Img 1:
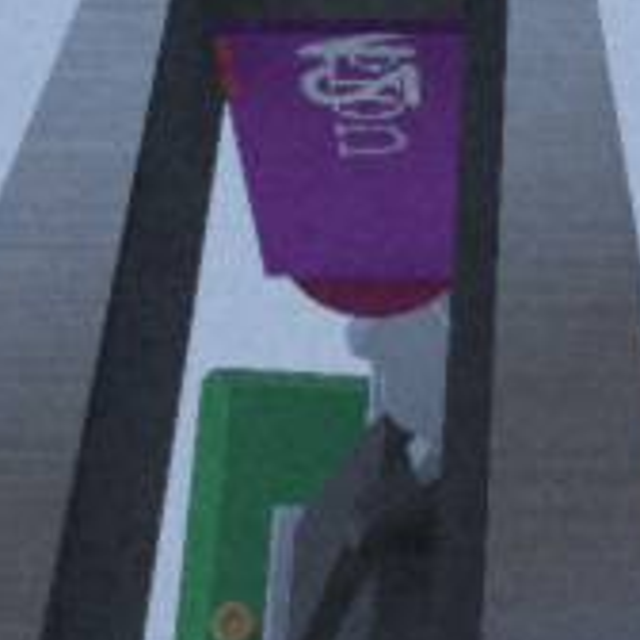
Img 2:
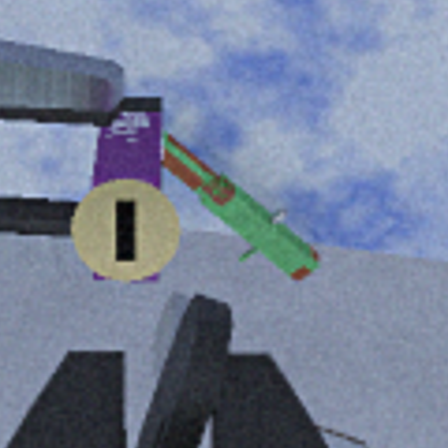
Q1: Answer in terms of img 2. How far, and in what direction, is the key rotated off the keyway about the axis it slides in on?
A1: 19 degrees clockwise
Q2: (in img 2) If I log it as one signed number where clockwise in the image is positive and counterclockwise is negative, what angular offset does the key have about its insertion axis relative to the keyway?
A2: 19°
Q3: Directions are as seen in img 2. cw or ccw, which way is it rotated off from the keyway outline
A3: cw
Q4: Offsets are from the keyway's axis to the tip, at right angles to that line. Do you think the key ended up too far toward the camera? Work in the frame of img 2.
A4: No
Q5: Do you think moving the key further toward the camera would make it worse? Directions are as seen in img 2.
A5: No
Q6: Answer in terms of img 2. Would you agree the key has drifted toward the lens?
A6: No
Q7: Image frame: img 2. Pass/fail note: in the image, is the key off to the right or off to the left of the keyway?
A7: Off to the right
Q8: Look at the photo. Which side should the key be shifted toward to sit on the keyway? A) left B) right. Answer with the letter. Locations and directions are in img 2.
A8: A
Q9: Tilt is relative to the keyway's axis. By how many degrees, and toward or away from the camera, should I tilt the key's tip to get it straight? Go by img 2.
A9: 9 degrees, toward the camera.
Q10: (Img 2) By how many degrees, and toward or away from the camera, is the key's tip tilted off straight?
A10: 9 degrees, away from the camera.
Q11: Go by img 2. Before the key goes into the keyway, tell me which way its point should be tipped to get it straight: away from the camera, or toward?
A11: Toward
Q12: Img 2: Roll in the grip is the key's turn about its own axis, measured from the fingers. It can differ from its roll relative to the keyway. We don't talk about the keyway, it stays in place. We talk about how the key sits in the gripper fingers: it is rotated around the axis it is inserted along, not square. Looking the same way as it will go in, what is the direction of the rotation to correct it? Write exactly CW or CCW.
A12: CCW
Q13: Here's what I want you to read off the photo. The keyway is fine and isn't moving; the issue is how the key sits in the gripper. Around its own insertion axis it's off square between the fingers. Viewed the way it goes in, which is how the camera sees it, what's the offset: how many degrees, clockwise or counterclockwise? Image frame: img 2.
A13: 19 degrees clockwise
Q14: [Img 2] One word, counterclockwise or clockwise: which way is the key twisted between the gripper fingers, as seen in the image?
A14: clockwise
